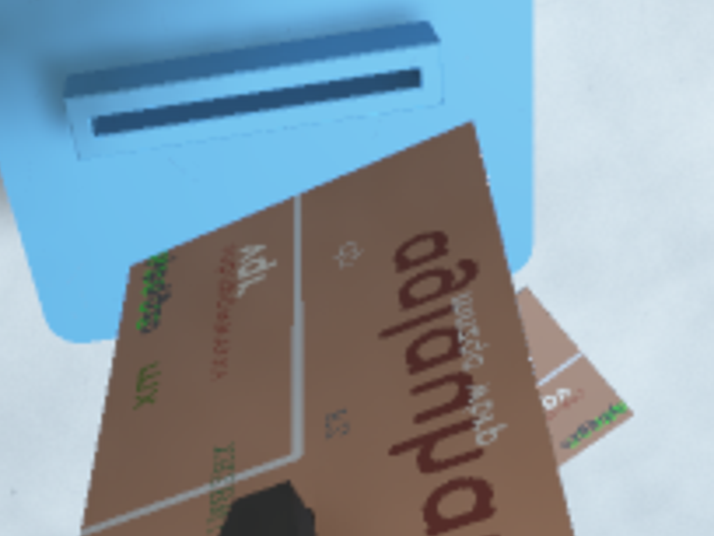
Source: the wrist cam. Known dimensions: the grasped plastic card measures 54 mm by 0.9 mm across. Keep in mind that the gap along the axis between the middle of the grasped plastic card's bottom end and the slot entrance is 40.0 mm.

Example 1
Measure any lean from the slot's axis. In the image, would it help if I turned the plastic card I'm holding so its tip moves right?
No

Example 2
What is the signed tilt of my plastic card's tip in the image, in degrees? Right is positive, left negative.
6°

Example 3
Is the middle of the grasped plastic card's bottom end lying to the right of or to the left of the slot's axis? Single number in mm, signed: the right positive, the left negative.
3

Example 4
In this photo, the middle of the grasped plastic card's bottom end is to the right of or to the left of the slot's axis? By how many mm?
3 mm right

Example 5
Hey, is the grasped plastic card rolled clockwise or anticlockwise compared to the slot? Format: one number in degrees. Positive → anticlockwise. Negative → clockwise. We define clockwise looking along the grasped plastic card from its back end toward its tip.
18

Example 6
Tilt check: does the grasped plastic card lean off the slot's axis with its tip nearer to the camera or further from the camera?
nearer

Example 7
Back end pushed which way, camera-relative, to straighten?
Toward the camera.
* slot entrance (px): (256, 102)
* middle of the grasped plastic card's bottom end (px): (295, 197)
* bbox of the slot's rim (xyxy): [89, 68, 421, 136]
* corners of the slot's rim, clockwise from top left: (89, 118), (420, 68), (421, 87), (94, 136)
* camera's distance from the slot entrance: 21.3 cm
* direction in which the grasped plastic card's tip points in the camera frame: [-0.02, -0.70, 0.72]
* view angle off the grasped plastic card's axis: 28°
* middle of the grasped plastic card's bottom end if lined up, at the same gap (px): (274, 200)
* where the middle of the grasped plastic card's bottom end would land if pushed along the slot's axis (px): (274, 99)
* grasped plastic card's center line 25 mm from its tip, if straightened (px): (312, 279)
